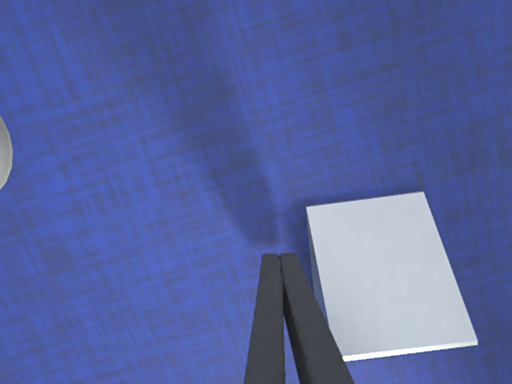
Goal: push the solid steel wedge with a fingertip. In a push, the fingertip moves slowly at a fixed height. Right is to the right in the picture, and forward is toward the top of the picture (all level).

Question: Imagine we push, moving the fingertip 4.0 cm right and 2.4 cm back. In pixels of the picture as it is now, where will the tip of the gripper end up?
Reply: (357, 315)

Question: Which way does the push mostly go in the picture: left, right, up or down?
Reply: right

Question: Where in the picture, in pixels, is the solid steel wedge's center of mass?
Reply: (377, 277)

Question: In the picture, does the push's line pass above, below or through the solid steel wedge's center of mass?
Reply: Below it

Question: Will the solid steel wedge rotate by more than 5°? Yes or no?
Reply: Yes

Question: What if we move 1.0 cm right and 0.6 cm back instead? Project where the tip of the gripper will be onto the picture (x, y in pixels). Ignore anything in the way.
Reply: (300, 282)

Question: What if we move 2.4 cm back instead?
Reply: (278, 316)

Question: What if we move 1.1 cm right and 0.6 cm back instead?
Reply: (301, 281)

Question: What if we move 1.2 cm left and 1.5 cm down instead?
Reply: (253, 258)
